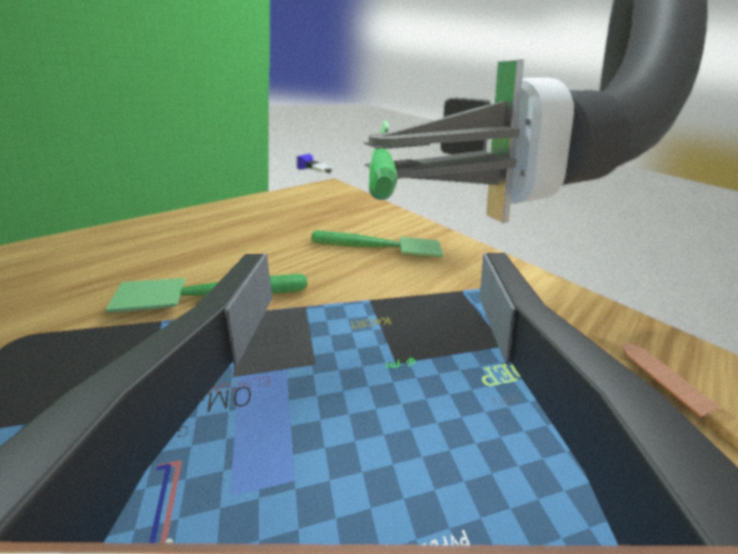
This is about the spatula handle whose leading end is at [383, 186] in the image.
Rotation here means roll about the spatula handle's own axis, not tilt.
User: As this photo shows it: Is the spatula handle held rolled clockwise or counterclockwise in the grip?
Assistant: clockwise
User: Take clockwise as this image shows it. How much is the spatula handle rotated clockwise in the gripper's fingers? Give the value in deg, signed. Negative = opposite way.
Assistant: +20
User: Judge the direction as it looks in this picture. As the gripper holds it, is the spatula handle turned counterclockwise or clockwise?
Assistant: clockwise
